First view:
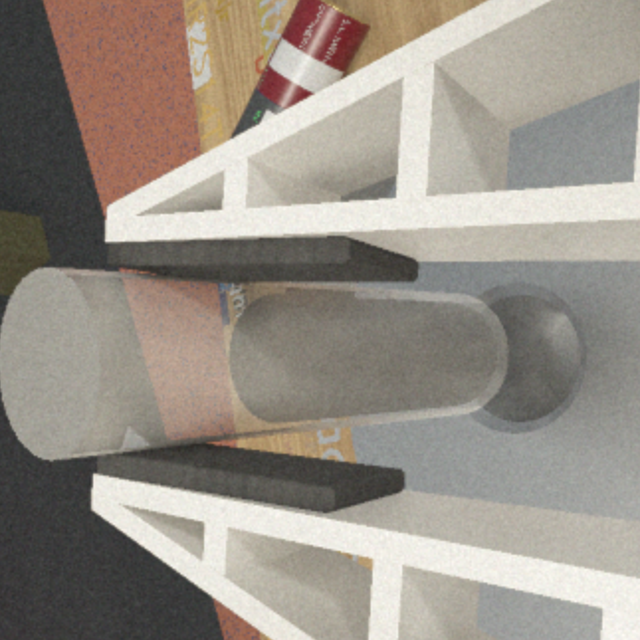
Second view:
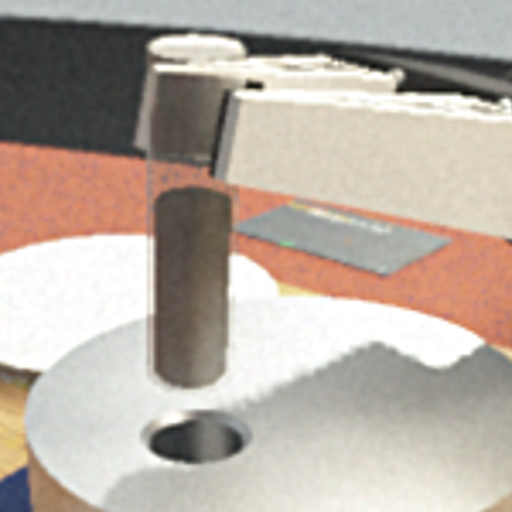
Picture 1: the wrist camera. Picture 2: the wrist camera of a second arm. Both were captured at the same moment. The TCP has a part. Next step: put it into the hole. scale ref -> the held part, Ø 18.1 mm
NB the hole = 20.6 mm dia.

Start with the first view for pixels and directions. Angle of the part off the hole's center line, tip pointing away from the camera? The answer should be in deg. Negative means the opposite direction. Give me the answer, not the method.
0

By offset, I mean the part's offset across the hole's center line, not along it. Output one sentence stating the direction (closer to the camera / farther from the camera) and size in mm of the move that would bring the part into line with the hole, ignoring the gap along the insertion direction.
Move it 1.1 mm closer to the camera.

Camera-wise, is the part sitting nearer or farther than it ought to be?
farther

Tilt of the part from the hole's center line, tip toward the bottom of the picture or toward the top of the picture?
Up

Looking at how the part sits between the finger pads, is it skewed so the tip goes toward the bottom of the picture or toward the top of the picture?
Up
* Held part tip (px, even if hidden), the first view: (456, 354)
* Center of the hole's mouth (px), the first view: (512, 358)
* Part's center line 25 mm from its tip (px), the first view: (350, 356)
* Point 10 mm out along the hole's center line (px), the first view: (479, 355)
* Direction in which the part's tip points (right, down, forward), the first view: [0.73, -0.03, 0.68]
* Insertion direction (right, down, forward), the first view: [0.73, 0.02, 0.68]
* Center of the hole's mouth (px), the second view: (195, 435)
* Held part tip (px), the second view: (190, 376)
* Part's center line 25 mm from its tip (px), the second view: (192, 267)
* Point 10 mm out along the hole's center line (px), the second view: (195, 393)
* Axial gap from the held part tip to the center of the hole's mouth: 14.5 mm
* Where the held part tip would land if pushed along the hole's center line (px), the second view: (191, 436)
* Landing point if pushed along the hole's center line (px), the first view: (505, 357)

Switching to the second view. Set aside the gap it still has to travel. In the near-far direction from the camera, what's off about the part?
It's too near the camera.

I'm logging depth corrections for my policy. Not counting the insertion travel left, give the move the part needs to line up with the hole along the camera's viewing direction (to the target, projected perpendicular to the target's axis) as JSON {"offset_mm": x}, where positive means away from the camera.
{"offset_mm": 0.6}
